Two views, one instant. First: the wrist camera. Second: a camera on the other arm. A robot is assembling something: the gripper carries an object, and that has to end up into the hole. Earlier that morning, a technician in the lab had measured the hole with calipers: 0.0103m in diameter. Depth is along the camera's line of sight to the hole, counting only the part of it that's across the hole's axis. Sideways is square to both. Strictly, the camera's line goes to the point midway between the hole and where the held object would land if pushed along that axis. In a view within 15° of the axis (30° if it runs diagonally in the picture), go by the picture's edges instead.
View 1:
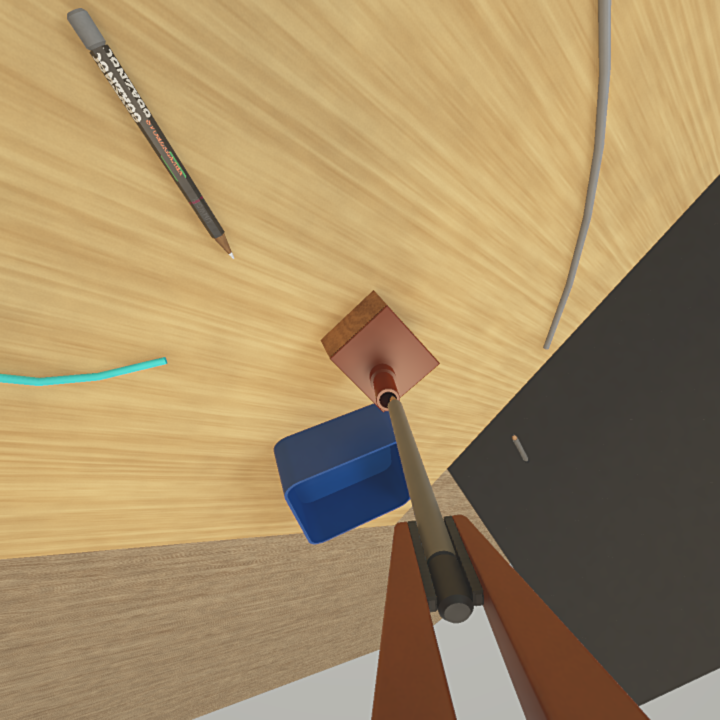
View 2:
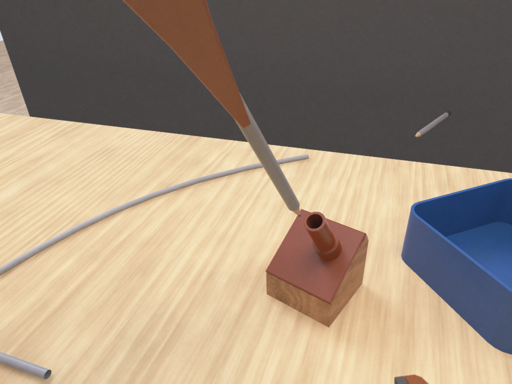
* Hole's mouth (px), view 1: [388, 400]
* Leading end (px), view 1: [391, 396]
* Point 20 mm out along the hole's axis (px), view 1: [391, 414]
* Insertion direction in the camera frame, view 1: [-0.01, -0.26, 0.96]
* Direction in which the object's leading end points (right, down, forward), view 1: [-0.02, -0.26, 0.96]
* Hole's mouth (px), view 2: [314, 221]
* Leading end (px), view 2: [300, 216]
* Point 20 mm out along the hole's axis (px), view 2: [306, 205]
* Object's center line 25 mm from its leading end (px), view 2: [288, 195]
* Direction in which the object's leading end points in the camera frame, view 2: [0.35, 0.50, 0.79]
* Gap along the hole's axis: 10.5 mm
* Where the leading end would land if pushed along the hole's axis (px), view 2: [304, 224]
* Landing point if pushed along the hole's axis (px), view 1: [390, 389]
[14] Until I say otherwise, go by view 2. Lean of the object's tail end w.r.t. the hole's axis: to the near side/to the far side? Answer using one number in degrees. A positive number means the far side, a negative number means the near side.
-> 0
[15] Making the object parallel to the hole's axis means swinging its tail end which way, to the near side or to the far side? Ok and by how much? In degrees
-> 0°
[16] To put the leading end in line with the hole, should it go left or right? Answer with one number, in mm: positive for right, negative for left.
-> 6.3
